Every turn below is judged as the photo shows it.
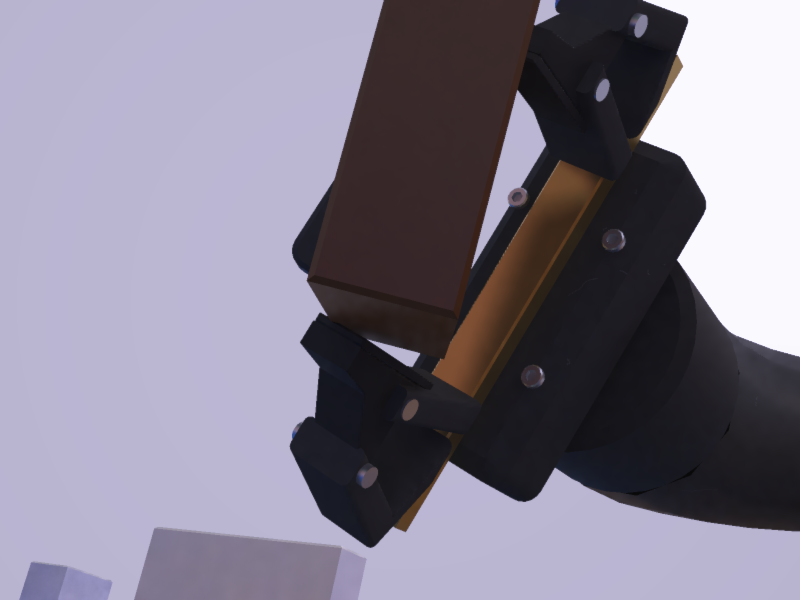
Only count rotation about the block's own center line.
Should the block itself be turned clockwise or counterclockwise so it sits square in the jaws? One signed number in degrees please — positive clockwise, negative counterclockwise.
16

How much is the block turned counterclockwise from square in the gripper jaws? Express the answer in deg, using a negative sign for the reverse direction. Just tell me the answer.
16
